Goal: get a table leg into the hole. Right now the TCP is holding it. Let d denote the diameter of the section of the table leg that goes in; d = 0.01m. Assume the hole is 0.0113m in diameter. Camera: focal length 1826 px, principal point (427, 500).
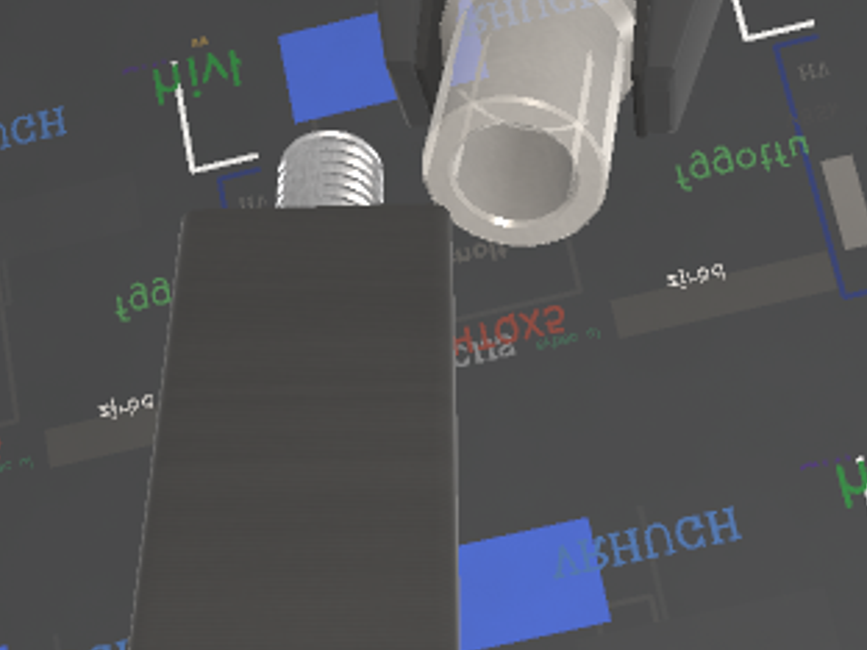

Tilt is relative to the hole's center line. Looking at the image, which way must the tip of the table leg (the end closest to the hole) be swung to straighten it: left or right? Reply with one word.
right
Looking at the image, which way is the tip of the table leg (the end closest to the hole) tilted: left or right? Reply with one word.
left
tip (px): (331, 169)
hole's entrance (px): (513, 176)
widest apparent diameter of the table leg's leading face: 103 px
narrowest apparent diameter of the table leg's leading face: 80 px
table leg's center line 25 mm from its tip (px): (322, 361)
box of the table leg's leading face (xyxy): [279, 128, 382, 208]
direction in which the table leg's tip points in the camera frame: [0.00, -0.76, 0.65]
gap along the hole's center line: 3 mm
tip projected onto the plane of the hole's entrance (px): (336, 151)
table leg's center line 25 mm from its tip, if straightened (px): (274, 354)
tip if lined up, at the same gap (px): (509, 195)
